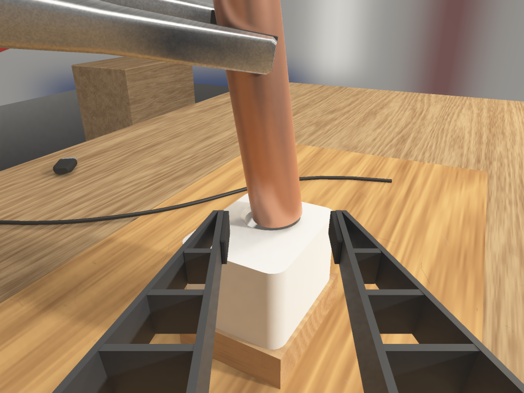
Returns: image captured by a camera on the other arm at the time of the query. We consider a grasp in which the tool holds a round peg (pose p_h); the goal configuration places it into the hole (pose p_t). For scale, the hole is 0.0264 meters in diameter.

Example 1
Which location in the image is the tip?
(277, 212)
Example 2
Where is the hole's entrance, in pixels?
(270, 215)
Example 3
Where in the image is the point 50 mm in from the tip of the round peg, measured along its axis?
(263, 117)
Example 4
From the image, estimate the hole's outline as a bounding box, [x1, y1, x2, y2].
[244, 203, 296, 228]
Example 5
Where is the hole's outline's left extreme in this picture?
(244, 215)
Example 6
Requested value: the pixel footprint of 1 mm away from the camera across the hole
0.9
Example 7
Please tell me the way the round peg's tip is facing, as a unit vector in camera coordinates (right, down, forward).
[0.14, 0.85, 0.51]
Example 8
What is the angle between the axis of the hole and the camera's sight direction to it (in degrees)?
62 degrees
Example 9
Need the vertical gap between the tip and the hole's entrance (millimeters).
3.8 mm
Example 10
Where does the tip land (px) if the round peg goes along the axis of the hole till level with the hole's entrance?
(277, 219)
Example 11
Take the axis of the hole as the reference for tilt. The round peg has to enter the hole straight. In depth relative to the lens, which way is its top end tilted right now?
Toward the lens
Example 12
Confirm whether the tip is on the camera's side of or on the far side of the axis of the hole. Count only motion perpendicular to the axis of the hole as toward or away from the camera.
camera's side
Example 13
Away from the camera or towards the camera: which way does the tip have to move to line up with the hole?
away
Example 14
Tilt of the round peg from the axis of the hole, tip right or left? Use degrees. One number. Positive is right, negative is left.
7
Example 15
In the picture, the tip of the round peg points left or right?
right
